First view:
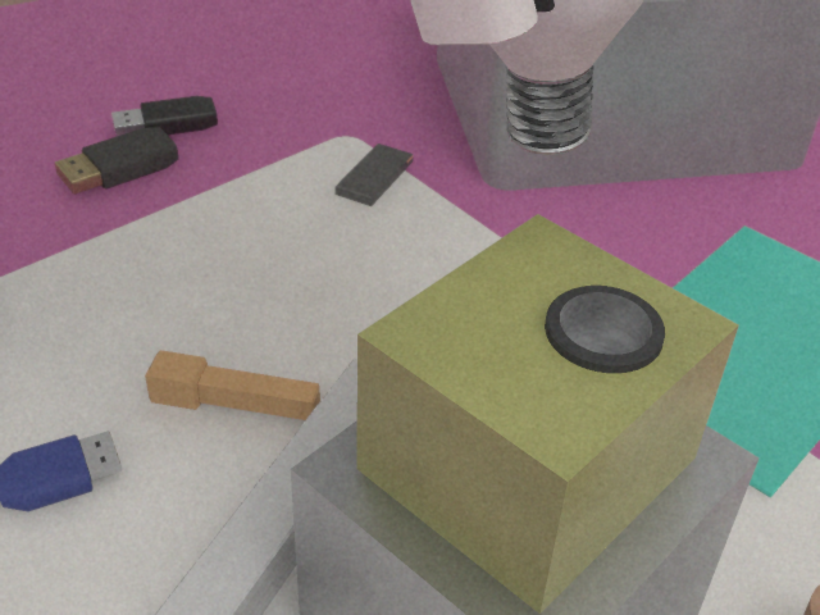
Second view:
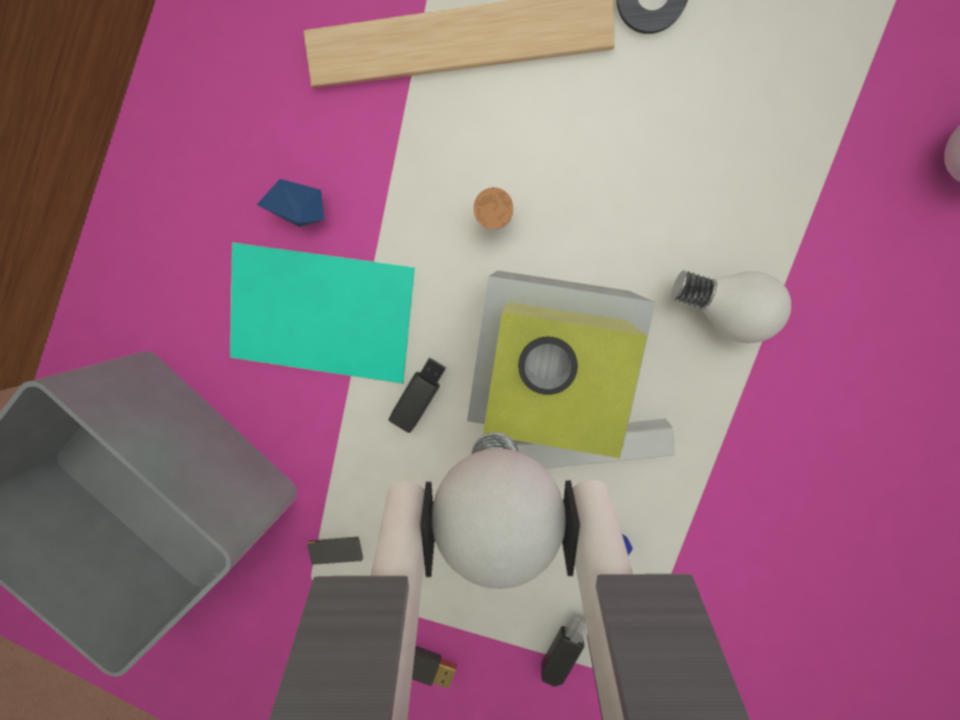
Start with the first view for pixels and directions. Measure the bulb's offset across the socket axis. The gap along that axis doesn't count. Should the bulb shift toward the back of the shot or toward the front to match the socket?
Toward the front
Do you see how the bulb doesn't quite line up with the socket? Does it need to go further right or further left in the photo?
It needs to go further right.
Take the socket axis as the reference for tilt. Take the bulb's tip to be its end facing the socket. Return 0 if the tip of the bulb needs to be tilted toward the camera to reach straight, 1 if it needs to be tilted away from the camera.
0
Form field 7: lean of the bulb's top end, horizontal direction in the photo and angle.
Left, 6°
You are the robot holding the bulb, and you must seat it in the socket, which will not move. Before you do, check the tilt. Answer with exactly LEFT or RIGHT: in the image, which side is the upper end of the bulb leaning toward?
LEFT
